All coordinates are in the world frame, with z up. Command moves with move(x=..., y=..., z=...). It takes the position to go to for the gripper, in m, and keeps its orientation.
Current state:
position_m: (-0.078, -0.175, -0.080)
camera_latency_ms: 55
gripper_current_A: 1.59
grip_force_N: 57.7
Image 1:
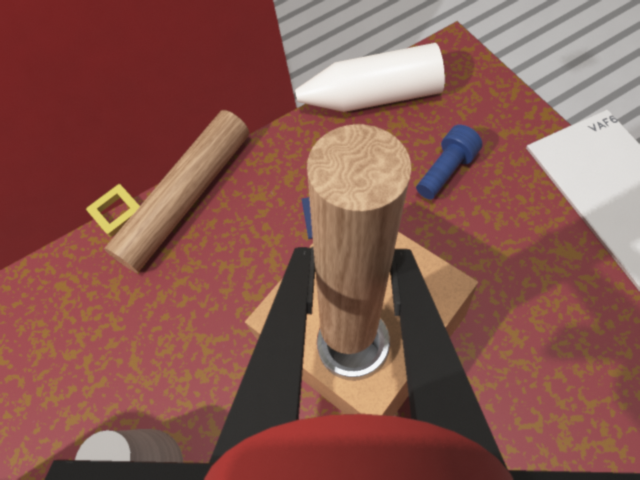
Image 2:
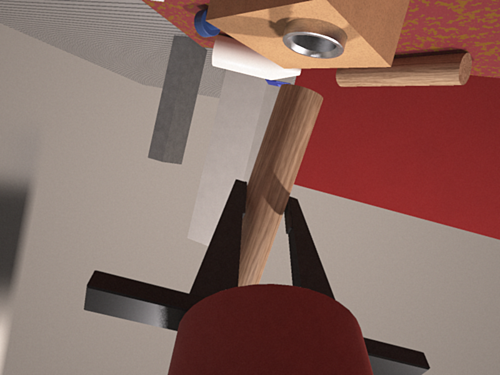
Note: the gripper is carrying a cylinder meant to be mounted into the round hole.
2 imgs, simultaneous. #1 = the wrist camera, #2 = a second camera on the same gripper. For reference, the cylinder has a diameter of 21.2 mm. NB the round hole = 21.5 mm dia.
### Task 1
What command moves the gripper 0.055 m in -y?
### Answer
move(x=-0.078, y=-0.230, z=-0.080)
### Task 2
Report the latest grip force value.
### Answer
57.7 N
